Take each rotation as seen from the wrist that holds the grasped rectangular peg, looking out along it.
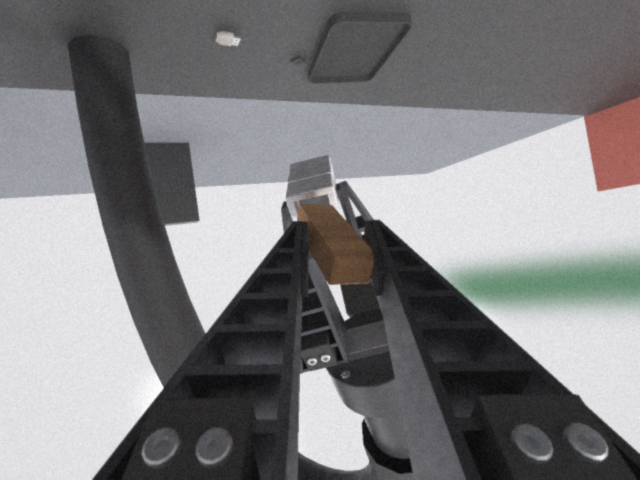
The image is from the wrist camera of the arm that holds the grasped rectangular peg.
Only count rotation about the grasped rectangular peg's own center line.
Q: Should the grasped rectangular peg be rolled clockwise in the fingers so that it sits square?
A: No
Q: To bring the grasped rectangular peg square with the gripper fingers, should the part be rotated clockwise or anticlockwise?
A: Anticlockwise
